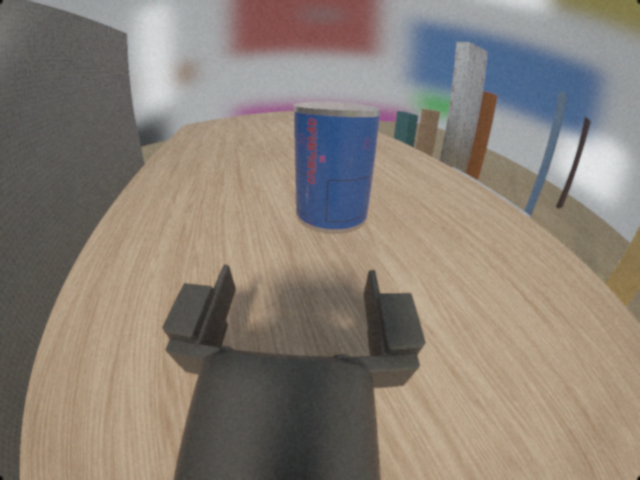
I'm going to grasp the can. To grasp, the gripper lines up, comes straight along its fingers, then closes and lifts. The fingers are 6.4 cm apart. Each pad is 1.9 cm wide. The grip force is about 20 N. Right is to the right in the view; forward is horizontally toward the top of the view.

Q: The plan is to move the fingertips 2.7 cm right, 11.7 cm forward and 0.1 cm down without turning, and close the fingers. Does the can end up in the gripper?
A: No

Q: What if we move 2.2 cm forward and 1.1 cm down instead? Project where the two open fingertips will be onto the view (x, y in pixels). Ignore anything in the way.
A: [246, 264] and [357, 268]

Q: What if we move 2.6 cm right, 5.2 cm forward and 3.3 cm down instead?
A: [296, 260] and [383, 262]

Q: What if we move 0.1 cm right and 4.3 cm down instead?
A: [250, 326] and [355, 331]

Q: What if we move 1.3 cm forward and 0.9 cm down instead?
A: [242, 272] and [359, 276]

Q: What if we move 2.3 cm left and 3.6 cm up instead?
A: [170, 215] and [318, 217]

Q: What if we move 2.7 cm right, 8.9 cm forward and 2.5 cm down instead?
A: [300, 223] and [378, 225]

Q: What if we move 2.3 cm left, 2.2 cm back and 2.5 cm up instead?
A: [154, 269] and [317, 280]
